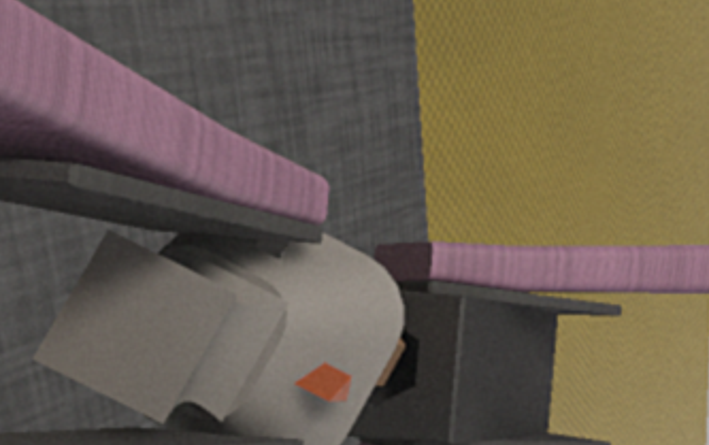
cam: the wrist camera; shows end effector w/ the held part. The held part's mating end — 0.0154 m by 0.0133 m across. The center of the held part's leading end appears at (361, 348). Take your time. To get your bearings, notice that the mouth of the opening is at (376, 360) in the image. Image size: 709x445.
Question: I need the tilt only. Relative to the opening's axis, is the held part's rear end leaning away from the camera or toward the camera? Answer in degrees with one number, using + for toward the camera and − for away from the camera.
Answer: +4
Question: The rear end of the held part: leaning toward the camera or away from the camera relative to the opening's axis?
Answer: toward
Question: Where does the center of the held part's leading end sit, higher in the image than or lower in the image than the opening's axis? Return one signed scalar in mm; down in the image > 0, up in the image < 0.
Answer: -2.1
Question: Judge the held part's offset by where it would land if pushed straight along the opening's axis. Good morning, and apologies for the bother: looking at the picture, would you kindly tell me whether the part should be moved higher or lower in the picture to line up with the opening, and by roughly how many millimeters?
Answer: Lower, by 2.1 mm
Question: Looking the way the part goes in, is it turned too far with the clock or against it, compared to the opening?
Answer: With it
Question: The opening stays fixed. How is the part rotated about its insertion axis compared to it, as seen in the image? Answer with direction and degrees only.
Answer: clockwise 23 degrees
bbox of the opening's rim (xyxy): [335, 318, 416, 403]
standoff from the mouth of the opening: 4.6 mm
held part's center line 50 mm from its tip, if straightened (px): (129, 331)
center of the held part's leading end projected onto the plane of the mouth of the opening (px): (376, 349)
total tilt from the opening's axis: 4°
